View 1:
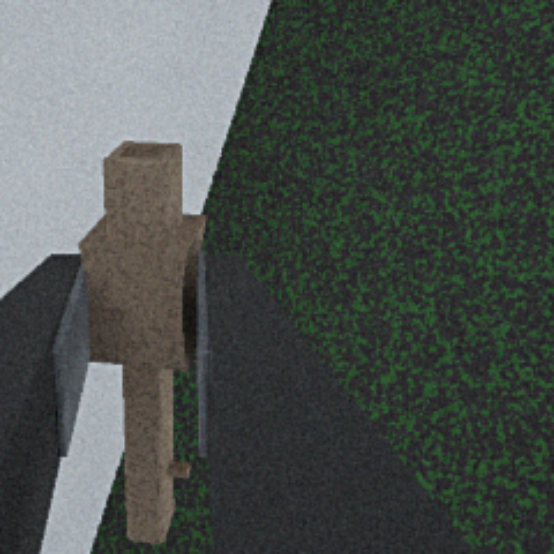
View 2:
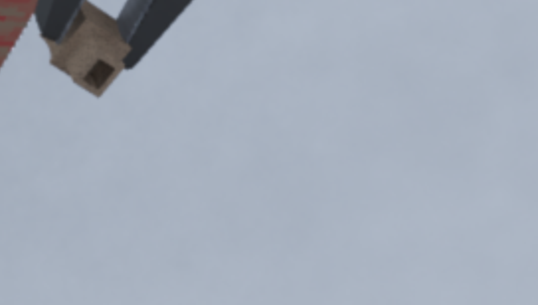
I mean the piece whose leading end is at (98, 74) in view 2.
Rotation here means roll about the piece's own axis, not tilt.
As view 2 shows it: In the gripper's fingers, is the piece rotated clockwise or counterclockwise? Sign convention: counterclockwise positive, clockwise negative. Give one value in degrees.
-11
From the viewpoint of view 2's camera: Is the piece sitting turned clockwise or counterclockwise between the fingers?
Clockwise
